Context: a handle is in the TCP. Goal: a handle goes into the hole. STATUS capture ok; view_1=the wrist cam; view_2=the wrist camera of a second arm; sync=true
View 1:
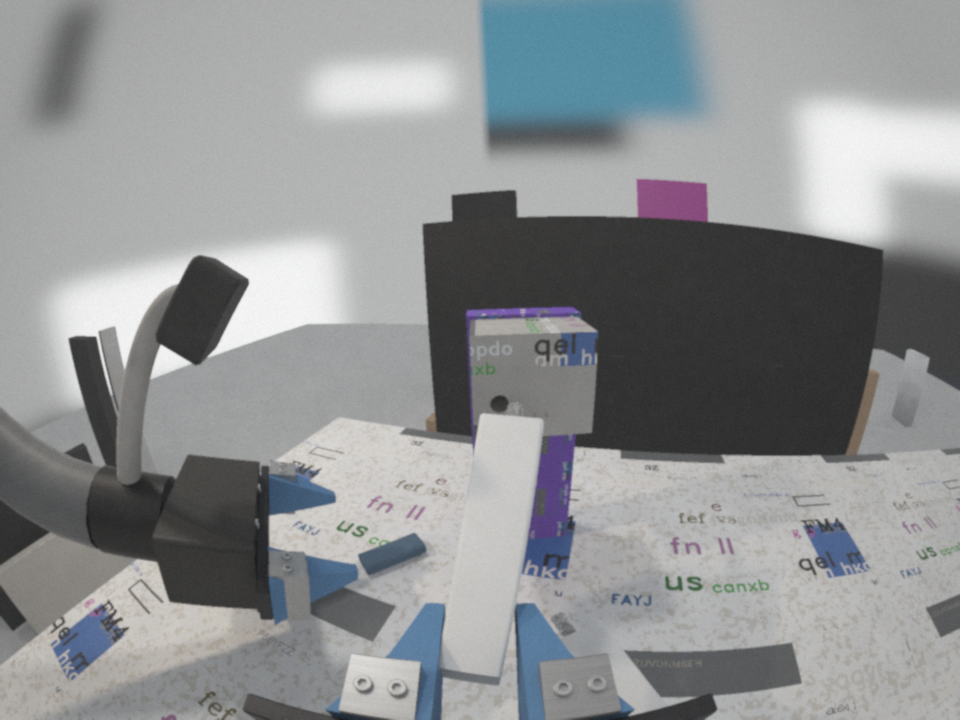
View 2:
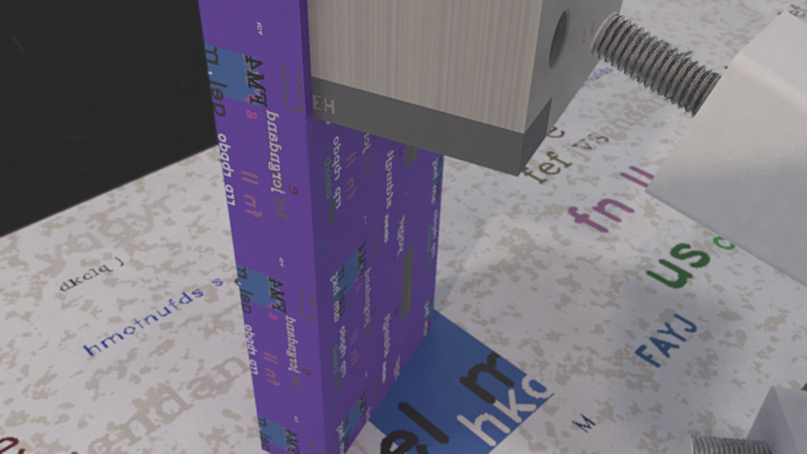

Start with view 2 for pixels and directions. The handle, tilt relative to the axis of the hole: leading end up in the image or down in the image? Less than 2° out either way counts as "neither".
Up

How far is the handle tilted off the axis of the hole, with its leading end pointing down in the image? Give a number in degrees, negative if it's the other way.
-18

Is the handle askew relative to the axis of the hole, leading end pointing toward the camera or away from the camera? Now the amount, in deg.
4° away

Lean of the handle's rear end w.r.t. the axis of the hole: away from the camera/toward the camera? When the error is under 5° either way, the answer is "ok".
ok

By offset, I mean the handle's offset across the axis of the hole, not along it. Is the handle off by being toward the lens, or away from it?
Away from the lens, 6.6 mm.

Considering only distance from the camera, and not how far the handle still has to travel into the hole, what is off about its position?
It is too far from the camera
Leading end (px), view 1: (515, 408)
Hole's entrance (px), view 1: (499, 404)
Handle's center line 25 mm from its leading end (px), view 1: (509, 445)
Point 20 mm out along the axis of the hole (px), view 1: (502, 422)
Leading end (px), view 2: (602, 31)
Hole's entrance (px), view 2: (559, 40)
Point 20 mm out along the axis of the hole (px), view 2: (685, 68)
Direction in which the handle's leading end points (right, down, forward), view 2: [-0.76, -0.59, 0.29]
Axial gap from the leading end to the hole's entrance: 5.1 mm
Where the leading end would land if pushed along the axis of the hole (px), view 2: (572, 25)
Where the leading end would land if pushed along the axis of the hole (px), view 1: (514, 404)

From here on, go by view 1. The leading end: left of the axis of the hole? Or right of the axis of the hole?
Right

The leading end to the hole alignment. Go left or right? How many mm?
7.0 mm left
